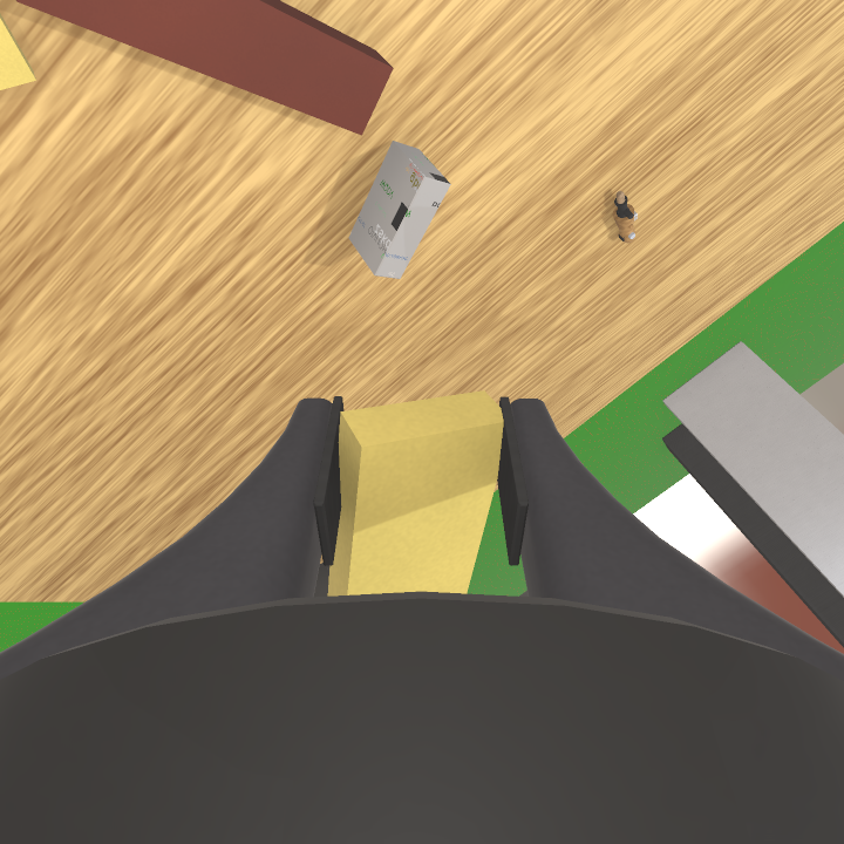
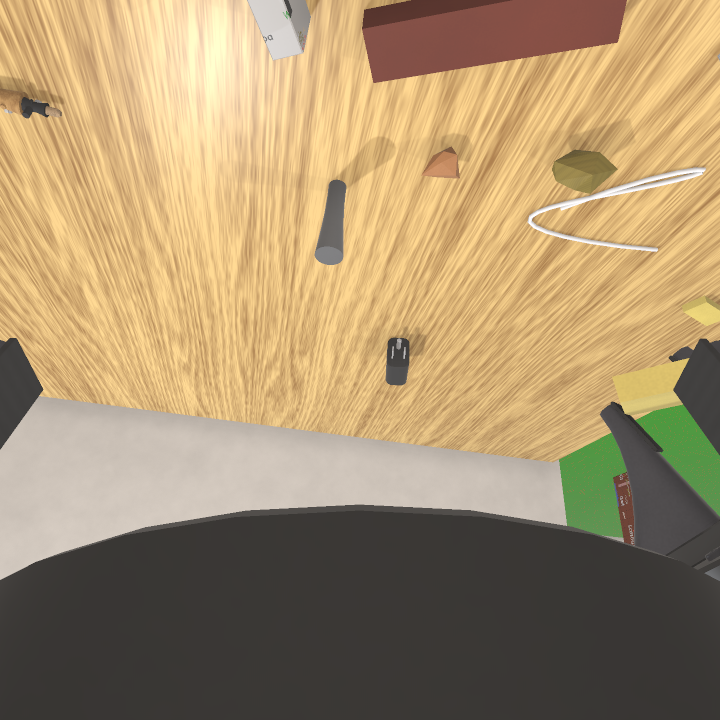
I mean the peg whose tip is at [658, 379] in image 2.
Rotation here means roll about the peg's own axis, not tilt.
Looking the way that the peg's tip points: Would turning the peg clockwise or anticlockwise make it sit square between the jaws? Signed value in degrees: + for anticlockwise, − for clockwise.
-25
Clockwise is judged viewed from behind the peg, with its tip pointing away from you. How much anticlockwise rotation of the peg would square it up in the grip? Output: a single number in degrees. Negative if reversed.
-25
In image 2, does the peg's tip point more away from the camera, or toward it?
toward
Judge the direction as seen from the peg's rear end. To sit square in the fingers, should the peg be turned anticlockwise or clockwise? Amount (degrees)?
clockwise, 25°
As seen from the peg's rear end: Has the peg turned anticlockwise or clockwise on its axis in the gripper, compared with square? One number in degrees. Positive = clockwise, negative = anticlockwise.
-25
